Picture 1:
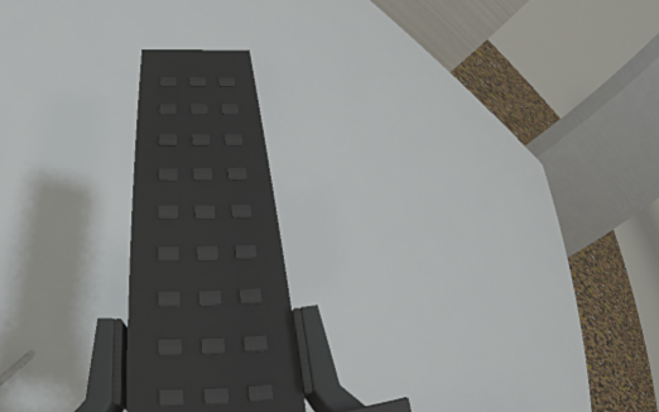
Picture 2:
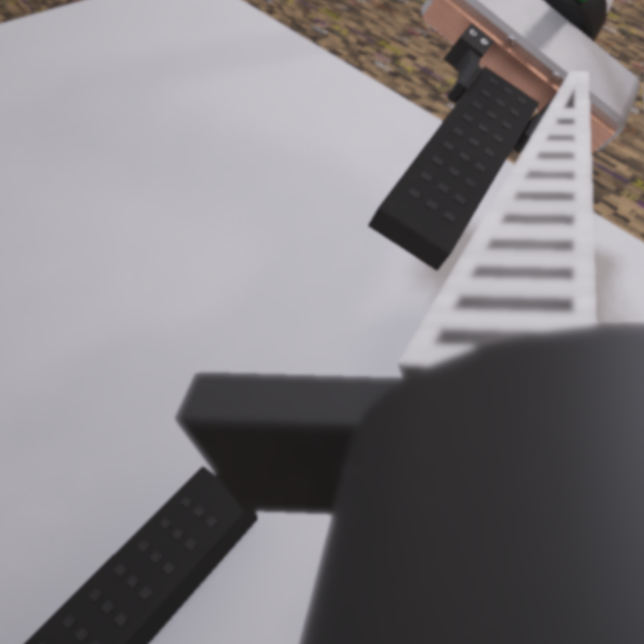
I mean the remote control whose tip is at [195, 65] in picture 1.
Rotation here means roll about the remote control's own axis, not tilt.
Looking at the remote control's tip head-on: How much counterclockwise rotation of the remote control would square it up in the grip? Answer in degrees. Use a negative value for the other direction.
-6

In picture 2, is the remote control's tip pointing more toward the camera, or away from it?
toward
